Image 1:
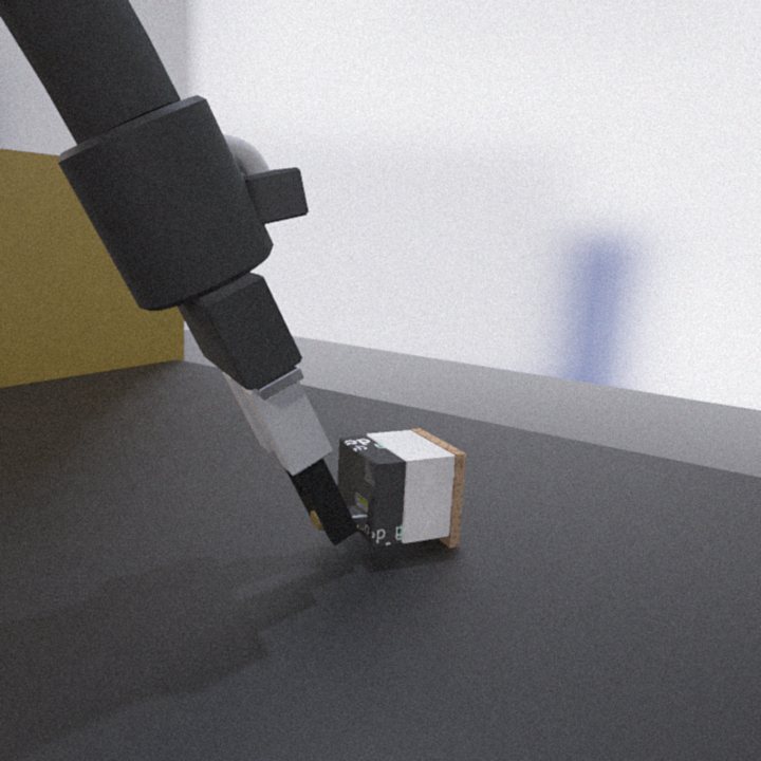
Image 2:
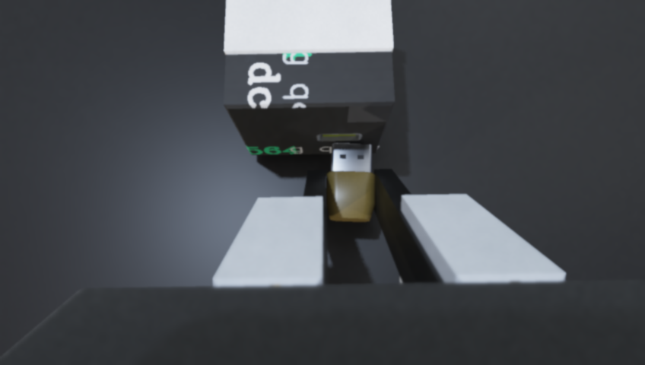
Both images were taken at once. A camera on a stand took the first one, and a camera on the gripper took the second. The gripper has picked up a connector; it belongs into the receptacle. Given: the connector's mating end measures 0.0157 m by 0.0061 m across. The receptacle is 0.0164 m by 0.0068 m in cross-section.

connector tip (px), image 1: [362, 514]
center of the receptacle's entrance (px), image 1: [361, 502]
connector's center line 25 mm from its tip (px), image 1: [321, 519]
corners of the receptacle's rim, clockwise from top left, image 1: [356, 492], [367, 502], [367, 513], [355, 503]
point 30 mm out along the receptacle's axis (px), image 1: [314, 508]
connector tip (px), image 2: [351, 145]
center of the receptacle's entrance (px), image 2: [339, 137]
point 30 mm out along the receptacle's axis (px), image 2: [341, 214]
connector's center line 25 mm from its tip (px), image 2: [350, 208]
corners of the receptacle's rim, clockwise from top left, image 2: [317, 134], [361, 133], [360, 140], [318, 140]
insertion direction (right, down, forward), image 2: [-0.01, -0.97, 0.25]
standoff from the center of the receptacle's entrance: 1.6 mm
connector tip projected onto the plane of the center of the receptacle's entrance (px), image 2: [351, 142]
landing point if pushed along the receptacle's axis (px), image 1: [364, 514]

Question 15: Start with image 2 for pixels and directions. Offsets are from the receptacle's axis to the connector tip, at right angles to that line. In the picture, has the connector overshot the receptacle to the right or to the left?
It has overshot to the right.

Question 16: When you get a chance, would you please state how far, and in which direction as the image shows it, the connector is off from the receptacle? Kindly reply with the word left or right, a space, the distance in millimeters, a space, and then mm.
right 4.7 mm

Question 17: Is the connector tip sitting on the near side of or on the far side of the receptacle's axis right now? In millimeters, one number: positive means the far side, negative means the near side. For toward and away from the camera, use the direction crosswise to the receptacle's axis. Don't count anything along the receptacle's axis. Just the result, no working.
5.7

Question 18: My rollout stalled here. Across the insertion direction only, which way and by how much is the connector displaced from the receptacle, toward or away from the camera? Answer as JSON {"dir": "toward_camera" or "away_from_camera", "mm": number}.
{"dir": "away_from_camera", "mm": 5.7}

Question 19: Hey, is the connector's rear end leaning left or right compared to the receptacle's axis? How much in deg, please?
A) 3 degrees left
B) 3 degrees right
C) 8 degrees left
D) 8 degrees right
A
